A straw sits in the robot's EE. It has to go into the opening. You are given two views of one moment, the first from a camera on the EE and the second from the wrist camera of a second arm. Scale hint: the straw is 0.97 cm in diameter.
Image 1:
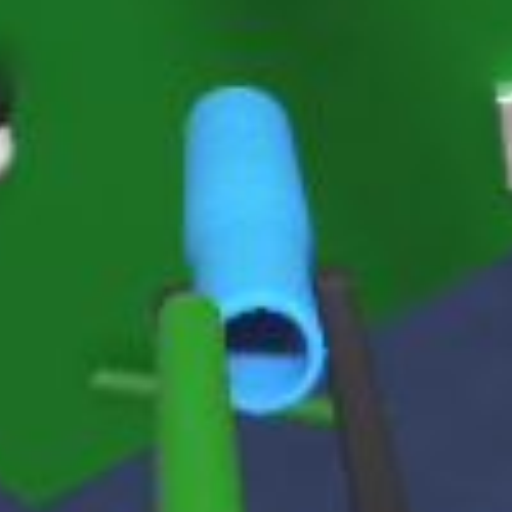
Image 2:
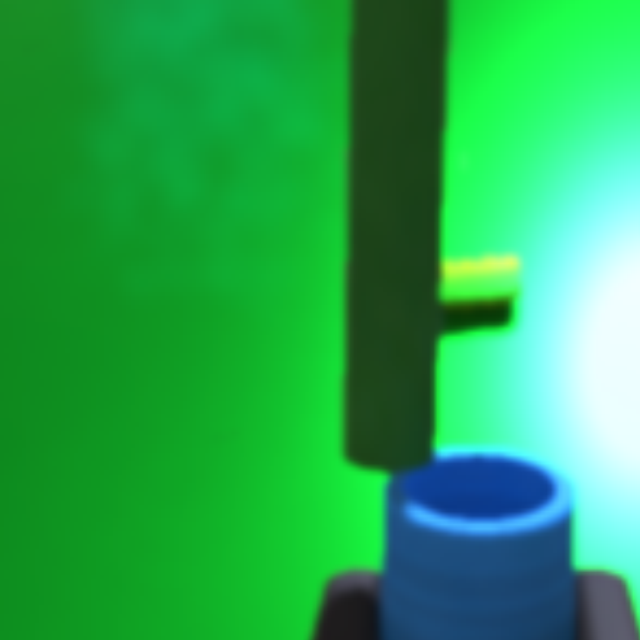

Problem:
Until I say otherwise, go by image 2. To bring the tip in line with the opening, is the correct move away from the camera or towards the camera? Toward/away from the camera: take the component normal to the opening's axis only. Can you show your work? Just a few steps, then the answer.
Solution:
Image 2: tip at (389, 452), opening at (480, 486)
Image 1: tip at (190, 323), opening at (260, 355)
Let g be the gap along the axis, d the offset away from image 2's camera, and s the offset to the right in image 2
s ≈ -8.8 mm
In image 2 it looks 3.1 mm out along the axis: 0.91 g + 0.42 d + 0.01 s = 3.1
In image 1 it looks -5.6 mm out along the axis: 0.41 g - 0.91 d - 0.08 s = -5.6
Solving: g = 0.3 mm, d = 7.0 mm
Answer: towards
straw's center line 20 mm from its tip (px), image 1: (193, 385)
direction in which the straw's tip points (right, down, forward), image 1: [-0.05, -0.32, 0.95]
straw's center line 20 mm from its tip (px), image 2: (394, 257)
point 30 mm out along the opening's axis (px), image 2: (485, 176)
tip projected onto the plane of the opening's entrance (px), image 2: (389, 454)
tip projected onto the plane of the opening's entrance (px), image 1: (190, 322)
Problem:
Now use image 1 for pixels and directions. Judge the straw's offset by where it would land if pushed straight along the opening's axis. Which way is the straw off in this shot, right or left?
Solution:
It's off to the left.
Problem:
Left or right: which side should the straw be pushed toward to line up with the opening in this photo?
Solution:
right
